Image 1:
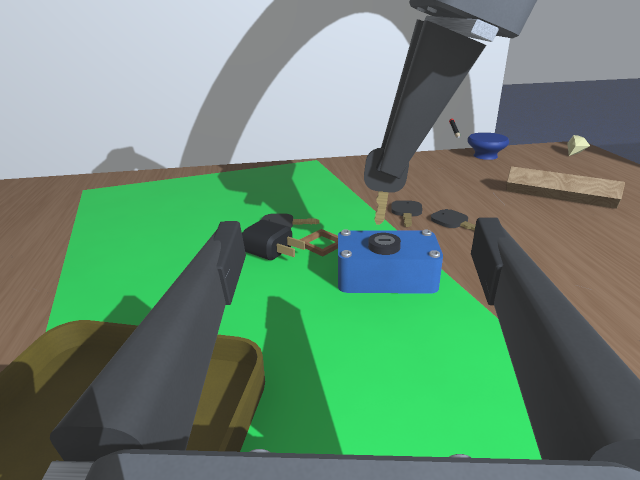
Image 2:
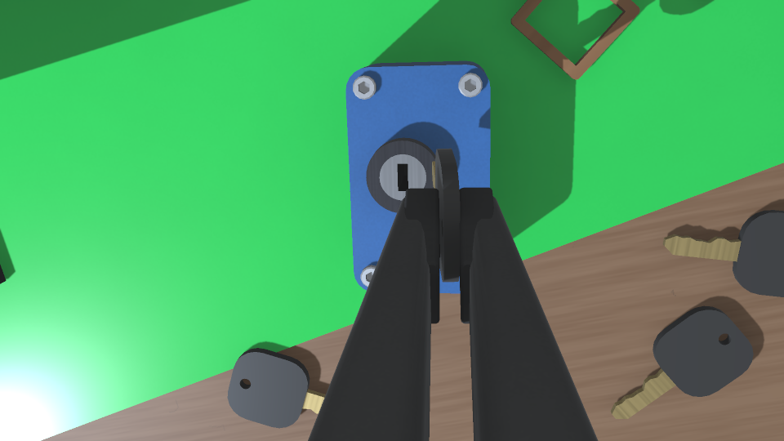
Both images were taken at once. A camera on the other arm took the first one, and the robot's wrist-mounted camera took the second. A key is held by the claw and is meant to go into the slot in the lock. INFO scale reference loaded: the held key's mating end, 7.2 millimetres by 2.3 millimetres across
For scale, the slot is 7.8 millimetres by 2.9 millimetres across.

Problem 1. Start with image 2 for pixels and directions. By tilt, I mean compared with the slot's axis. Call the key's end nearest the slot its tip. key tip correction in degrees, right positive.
6
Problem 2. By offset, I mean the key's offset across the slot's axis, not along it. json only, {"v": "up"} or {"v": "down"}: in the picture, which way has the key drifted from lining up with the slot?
{"v": "up"}
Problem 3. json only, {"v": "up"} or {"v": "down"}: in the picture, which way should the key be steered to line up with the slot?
{"v": "down"}
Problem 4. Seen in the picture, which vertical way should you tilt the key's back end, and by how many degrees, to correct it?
Up, 6°
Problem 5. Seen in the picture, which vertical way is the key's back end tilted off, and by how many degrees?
Down, 6°
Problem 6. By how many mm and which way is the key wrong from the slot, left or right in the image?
9.5 mm right
